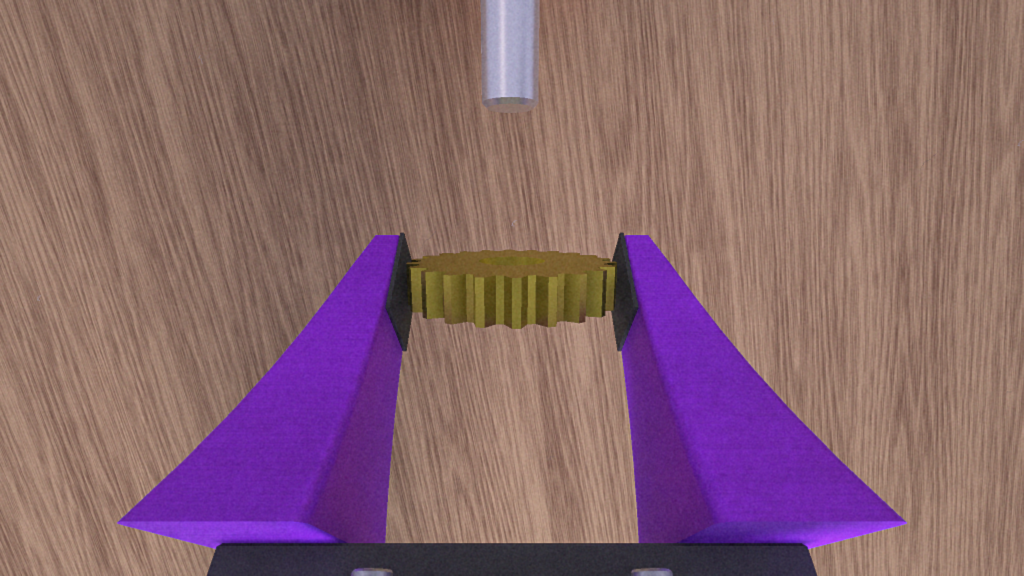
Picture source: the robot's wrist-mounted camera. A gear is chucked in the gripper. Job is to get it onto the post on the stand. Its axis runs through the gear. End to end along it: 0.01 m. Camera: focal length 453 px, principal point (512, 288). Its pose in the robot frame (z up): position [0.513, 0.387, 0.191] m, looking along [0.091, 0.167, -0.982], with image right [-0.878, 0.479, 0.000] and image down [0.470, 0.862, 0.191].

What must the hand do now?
It's lined up and straight, so slide it straight on.

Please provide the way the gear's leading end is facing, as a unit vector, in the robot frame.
[-0.48, -0.88, 0.00]

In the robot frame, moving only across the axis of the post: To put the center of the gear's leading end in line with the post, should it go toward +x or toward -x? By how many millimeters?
0.3 mm +x

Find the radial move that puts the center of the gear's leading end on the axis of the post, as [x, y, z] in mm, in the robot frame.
[0.3, -0.2, 0.3]
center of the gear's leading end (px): (511, 260)
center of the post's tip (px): (510, 108)
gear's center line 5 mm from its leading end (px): (511, 281)
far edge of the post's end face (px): (510, 112)
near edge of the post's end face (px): (510, 103)
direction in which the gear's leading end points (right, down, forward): [0.00, -0.98, -0.19]

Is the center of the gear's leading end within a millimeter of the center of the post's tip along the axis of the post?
no
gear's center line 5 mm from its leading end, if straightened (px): (511, 281)
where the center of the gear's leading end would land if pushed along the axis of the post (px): (511, 108)
